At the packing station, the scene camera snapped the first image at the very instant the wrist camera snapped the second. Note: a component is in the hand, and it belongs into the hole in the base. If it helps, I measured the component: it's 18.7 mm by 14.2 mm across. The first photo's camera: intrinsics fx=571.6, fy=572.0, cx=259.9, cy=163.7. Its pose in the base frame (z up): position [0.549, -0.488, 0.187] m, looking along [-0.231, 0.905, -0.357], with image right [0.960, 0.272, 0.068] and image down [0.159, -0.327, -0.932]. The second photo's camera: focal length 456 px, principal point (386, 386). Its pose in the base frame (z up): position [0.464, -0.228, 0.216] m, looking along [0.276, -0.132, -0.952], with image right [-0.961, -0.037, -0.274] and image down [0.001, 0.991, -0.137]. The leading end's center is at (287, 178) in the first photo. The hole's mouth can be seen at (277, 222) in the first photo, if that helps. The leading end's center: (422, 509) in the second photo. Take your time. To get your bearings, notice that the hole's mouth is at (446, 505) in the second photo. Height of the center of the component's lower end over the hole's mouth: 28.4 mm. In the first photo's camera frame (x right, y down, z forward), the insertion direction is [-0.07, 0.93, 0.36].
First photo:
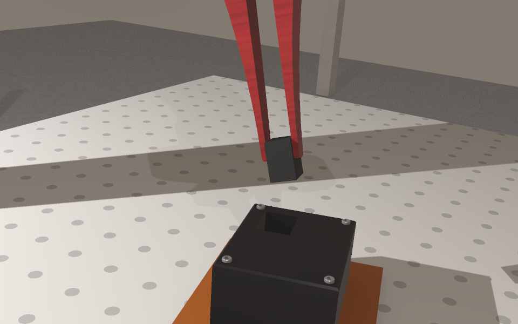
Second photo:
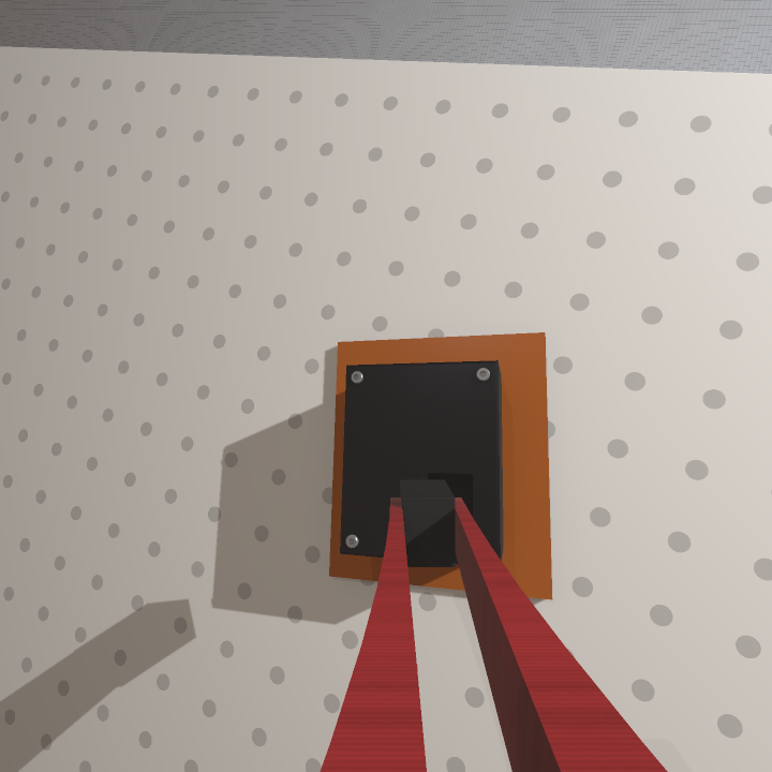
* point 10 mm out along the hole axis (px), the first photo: (278, 206)
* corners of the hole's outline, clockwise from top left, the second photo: (421, 472), (472, 474), (473, 540), (420, 537)
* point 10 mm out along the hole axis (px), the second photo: (442, 509)
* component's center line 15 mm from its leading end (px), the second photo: (426, 524)
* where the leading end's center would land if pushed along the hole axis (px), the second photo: (437, 500)
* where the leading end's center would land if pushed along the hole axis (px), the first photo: (282, 225)
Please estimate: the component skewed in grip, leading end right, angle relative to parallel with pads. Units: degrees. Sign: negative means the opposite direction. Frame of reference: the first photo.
0
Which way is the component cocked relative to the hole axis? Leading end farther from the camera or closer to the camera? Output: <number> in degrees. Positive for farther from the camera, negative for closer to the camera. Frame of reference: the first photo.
-12
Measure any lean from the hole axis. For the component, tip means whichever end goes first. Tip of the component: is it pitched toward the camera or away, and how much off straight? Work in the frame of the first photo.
Toward, 12°
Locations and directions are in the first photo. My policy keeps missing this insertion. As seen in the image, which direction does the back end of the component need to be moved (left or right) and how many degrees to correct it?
Right, 14 degrees
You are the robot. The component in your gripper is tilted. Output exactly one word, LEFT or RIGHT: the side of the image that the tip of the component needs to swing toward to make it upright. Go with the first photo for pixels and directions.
LEFT
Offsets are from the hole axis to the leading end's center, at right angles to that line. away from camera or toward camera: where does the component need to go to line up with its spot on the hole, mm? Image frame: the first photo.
away from camera, 2.4 mm
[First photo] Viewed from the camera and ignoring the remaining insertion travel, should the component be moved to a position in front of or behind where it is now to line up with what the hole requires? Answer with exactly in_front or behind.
behind
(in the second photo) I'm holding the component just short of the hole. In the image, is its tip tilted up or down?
Up
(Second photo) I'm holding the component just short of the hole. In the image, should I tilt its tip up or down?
Down
